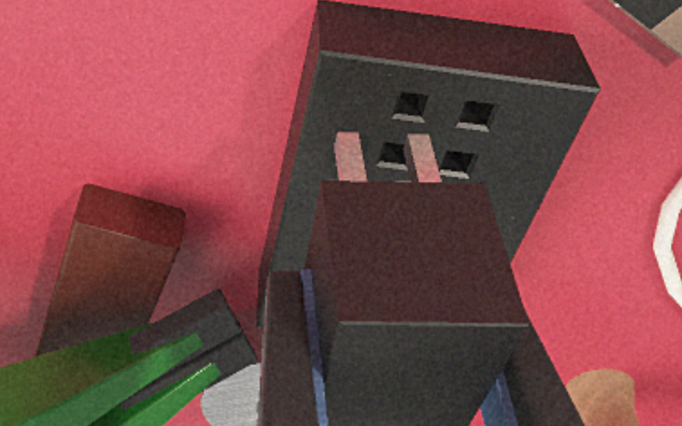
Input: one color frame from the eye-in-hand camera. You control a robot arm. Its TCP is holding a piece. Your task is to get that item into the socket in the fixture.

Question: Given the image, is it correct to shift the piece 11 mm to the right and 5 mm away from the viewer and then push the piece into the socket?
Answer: Not yet. Swing the piece's rear end 3° to the left and 7° toward the viewer, pivoting on its leading end. Roll it 4° clockwise, as seen from its rear end. Then make that move, and slide it straight in.

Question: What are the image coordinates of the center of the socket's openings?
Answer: (426, 160)

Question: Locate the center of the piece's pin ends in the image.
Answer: (369, 186)

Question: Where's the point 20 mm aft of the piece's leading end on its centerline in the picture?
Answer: (386, 280)

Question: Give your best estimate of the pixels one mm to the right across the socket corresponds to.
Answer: 5.4

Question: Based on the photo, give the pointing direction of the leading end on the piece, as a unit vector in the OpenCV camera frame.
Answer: [-0.01, -0.71, 0.71]

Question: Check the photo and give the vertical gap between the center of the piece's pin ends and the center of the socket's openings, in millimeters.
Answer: 10

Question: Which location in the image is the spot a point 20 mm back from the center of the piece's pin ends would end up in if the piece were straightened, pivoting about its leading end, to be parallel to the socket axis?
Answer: (377, 271)

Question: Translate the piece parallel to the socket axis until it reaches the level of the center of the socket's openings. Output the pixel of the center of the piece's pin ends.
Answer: (365, 149)

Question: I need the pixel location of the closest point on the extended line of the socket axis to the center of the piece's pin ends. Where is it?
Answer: (434, 197)

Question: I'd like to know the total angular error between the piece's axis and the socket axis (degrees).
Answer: 8
